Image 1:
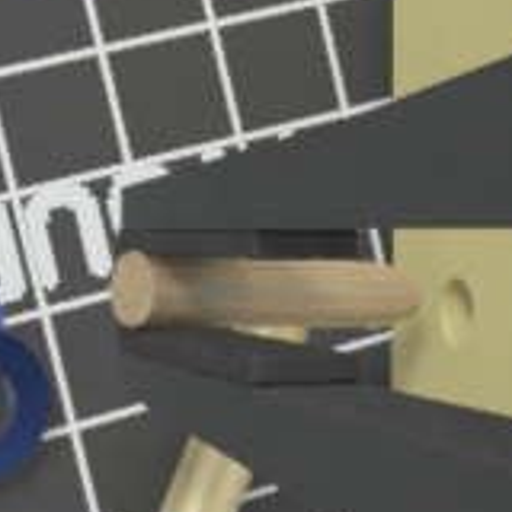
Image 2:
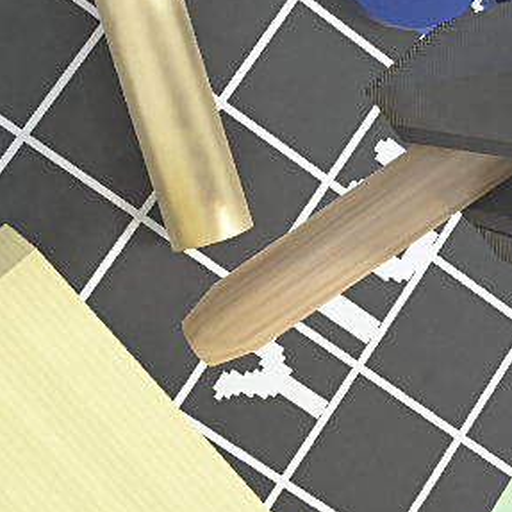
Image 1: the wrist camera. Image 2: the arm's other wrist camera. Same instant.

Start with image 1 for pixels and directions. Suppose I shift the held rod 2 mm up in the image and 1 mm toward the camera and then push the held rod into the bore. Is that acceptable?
Not yet. That move goes the wrong way. Tilt the held rod's back end 22 degrees away from the camera, pivoting on its leading end. Shift the held rod 2 mm down in the image and 1 mm toward the camera. Then push it straight in.
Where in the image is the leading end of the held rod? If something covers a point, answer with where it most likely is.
(405, 296)
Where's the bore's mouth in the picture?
(456, 313)
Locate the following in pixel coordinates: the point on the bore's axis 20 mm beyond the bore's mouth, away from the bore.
(281, 316)
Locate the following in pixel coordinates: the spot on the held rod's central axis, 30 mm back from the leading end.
(186, 290)
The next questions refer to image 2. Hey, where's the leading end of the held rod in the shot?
(198, 343)
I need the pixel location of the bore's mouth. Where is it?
(141, 371)
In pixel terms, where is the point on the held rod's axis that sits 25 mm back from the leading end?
(429, 183)
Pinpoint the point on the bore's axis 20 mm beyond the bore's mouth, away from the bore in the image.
(312, 217)
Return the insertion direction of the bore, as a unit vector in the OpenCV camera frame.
[-0.72, 0.64, -0.27]
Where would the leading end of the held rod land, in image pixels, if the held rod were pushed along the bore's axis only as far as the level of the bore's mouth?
(152, 384)
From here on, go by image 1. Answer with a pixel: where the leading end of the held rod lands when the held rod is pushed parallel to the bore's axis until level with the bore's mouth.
(450, 295)
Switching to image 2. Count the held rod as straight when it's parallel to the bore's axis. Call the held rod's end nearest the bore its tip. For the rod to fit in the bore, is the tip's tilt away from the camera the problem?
Yes
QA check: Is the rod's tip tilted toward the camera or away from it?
The tip is tilted 21° away from the camera.
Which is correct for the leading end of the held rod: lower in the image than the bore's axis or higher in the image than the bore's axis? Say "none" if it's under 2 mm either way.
none
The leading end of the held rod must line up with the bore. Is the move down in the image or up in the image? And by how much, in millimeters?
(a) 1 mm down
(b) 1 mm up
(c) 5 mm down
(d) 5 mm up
b
